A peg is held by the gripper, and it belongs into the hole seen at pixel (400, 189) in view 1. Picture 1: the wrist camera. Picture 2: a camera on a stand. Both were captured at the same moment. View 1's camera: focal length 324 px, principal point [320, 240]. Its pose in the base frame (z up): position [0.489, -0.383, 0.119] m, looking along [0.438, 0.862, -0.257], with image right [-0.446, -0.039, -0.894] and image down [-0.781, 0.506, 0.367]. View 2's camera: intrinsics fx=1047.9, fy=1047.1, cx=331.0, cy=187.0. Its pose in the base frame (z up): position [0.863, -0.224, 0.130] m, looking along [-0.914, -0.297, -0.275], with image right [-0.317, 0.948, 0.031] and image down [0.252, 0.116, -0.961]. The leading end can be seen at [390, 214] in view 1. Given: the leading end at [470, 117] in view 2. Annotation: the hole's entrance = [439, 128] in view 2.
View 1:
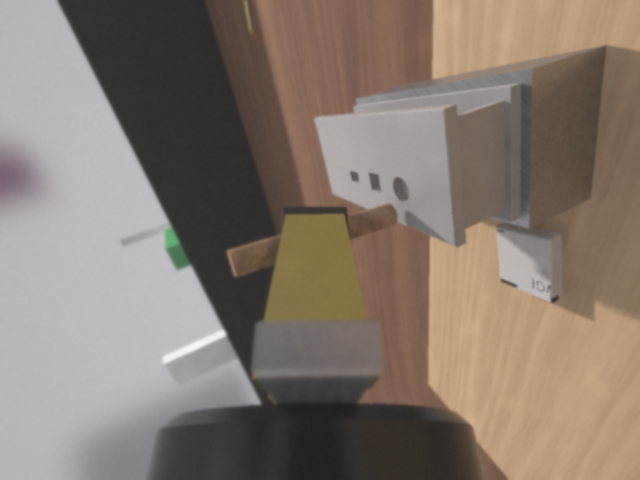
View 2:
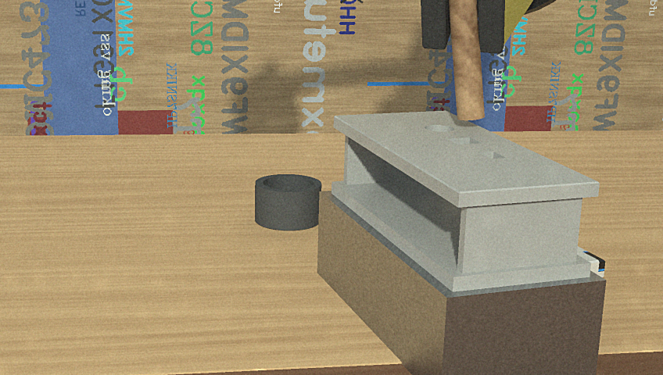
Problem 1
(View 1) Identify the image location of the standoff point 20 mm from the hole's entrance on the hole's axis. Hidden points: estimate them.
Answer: [352, 208]
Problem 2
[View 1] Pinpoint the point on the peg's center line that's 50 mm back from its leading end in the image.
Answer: [264, 253]
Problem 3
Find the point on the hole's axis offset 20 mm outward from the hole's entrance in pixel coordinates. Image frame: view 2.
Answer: [443, 66]
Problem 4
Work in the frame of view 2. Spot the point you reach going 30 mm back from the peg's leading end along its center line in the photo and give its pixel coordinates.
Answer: [464, 23]
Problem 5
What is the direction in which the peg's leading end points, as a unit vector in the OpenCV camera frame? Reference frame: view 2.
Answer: [0.10, 0.96, 0.25]
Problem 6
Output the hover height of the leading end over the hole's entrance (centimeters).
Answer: 0.4 cm
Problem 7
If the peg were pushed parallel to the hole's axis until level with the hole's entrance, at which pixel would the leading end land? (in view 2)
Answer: [470, 129]
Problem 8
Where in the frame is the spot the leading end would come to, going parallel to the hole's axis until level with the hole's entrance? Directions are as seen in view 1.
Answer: [398, 211]
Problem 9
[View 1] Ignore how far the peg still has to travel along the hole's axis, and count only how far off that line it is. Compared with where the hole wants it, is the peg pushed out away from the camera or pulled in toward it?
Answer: Pushed out
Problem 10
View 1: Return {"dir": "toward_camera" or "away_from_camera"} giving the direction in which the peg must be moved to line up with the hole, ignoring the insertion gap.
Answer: {"dir": "toward_camera"}
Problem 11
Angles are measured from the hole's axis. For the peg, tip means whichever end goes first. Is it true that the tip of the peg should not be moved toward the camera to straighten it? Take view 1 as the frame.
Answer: No
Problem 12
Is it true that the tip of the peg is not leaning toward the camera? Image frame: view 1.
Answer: Yes
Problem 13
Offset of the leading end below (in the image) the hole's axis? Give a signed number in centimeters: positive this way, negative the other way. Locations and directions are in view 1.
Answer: 0.7
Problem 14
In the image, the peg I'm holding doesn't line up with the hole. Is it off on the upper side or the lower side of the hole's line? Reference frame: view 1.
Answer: lower
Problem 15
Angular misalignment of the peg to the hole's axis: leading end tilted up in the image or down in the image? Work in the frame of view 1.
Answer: Down
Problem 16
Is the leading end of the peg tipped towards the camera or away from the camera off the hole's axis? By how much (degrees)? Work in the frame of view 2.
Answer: 0°
